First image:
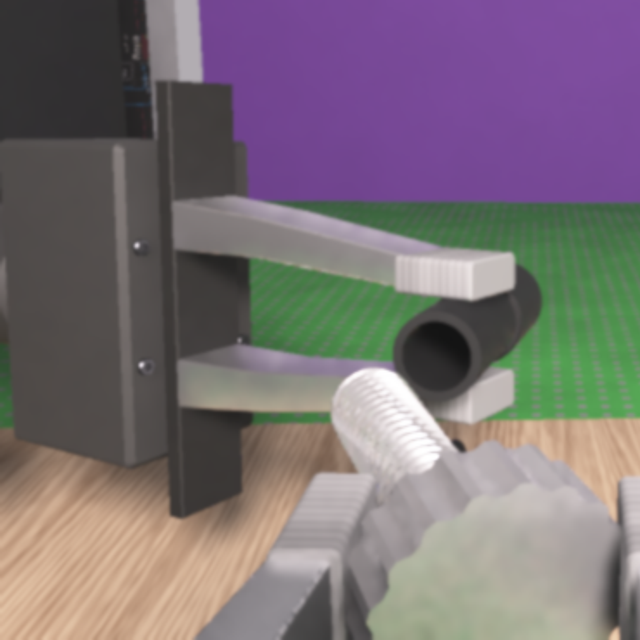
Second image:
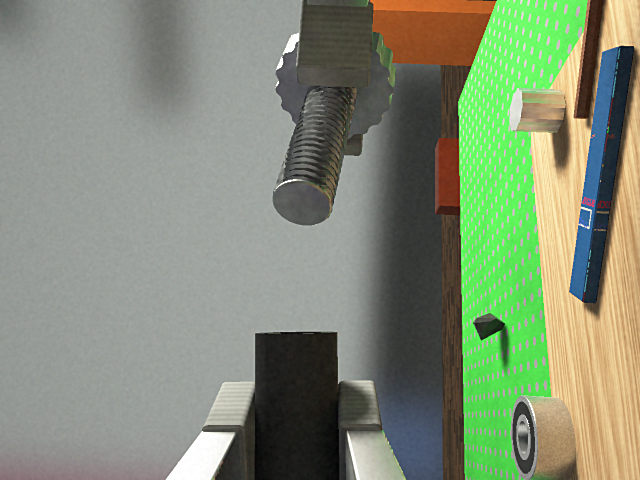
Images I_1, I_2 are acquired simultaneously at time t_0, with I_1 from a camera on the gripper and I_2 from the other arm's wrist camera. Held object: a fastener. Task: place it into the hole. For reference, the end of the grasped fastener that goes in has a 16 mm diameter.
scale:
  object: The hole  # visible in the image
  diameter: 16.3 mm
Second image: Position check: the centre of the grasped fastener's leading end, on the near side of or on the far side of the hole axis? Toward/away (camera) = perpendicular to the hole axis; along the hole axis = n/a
near side
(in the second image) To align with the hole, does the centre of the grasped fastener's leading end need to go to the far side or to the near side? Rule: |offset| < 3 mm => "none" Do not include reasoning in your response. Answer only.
far side
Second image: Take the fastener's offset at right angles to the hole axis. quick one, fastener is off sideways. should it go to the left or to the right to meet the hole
to the left
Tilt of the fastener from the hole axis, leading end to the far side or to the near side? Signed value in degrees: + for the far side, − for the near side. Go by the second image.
-35
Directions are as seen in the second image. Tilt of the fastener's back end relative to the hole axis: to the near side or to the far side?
far side
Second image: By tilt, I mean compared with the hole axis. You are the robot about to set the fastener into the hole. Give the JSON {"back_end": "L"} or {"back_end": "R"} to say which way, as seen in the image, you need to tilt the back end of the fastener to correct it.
{"back_end": "L"}
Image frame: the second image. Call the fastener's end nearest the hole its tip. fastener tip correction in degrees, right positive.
11
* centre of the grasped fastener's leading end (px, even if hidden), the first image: [369, 404]
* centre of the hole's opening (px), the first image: [436, 356]
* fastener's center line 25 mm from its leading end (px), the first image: [409, 465]
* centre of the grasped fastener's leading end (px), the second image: [301, 205]
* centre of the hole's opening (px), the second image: [296, 332]
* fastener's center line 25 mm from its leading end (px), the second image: [317, 145]
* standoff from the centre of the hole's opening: 32.0 mm
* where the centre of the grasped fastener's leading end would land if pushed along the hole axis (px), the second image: [302, 332]
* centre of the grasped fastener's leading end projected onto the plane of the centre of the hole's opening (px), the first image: [419, 363]
